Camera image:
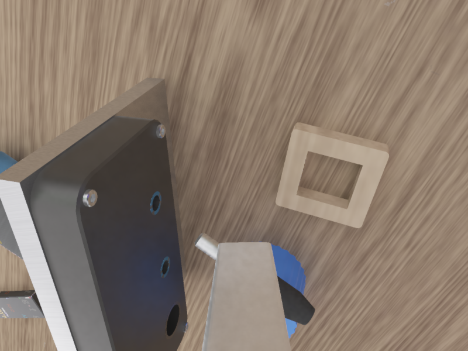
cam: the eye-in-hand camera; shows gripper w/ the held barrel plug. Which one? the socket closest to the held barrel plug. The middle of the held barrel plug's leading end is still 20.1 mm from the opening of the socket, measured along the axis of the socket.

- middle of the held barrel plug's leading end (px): (197, 238)
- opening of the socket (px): (155, 203)
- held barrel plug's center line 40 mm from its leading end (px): (293, 305)
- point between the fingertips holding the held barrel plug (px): (245, 267)
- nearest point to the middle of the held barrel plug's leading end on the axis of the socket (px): (206, 211)
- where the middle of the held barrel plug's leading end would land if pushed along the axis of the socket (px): (145, 228)
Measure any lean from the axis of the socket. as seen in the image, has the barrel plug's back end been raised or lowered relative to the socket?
it's been lowered.
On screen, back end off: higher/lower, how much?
Lower, 25.4°
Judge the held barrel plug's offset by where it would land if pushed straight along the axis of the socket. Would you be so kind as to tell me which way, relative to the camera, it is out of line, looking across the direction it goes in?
Toward the camera
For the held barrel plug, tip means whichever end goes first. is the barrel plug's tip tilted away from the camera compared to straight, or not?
no
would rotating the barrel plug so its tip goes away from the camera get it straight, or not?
yes
